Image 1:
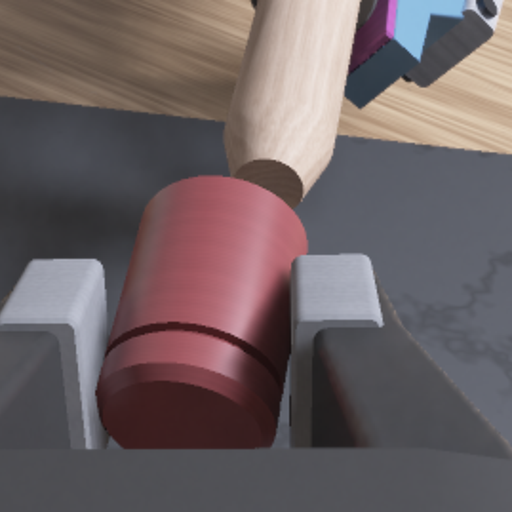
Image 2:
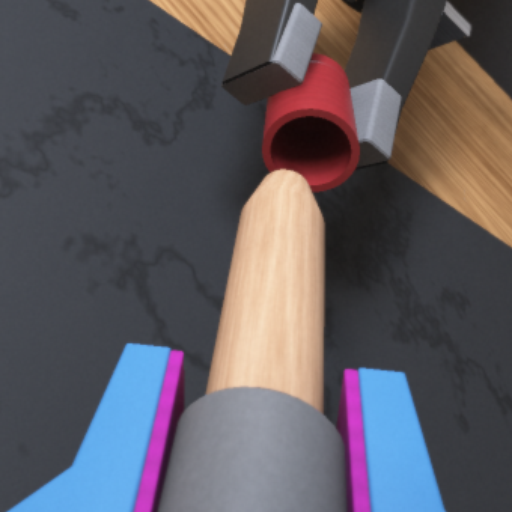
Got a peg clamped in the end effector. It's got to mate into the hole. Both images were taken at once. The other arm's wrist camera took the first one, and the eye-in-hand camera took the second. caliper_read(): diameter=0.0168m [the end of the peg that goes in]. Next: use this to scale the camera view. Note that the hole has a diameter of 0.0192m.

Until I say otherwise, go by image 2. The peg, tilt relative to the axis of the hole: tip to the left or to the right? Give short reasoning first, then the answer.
Tip at (285, 189)
50 mm back along its center line: (259, 445)
If it were straight, that would be at (275, 439)
The difference has a component of 15.6 px to the left
At about 7.59 px/mm, that's 15.6 / 7.59 = 2.1 mm
Its back end leans asin(2.1 / 50) = 2° that way, so its tip points to the right
Answer: right
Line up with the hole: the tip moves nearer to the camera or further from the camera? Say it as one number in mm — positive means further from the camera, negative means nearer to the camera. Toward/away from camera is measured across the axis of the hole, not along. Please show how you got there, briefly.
Image 2: tip at (285, 189), hole at (310, 151)
Image 1: tip at (267, 187), hole at (223, 240)
Let g be the gap along the axis, d the offset away from image 2's camera, and s the offset to the right in image 2
s ≈ -5.6 mm
In image 2 it looks 7.9 mm out along the axis: 0.57 g + 0.82 d + 0.03 s = 7.9
In image 1 it looks 8.6 mm out along the axis: 0.74 g - 0.55 d + 0.39 s = 8.6
Solving: g = 14.4 mm, d = -0.2 mm
Answer: +0.2
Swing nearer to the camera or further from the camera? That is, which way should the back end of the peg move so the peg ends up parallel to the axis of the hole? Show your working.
Tip at (285, 189)
50 mm back along its center line: (259, 445)
If it were straight, that would be at (275, 439)
The difference has a component of 7.6 px further from the camera
At about 5.27 px/mm, that's 7.6 / 5.27 = 1.4 mm
Its back end leans asin(1.4 / 50) = 2° that way, so its tip points nearer to the camera
Answer: nearer
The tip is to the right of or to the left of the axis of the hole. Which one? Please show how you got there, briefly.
Tip at (285, 189), hole at (310, 151)
Gap along the axis ≈ 14.5 mm
Pushed straight in, it lands at (287, 150)
Its miss has a component of 23.6 px to the left
Scale that way ≈ 4.22 px/mm
Offset = 23.6 / 4.22 = 5.6 mm
Answer: left
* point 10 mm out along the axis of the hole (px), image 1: (234, 187)
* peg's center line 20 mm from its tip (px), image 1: (287, 100)
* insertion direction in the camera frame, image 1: [-0.18, 0.86, -0.48]
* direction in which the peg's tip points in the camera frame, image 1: [-0.19, 0.83, -0.52]
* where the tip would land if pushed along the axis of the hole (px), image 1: (253, 262)
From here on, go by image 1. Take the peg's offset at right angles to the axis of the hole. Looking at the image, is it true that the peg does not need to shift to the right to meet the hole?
Yes
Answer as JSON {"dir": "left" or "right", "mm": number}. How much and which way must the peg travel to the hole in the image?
{"dir": "left", "mm": 4.6}
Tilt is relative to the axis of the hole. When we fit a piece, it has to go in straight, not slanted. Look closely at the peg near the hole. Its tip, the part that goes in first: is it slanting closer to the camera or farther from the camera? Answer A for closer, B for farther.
A
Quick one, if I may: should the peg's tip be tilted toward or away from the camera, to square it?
Away
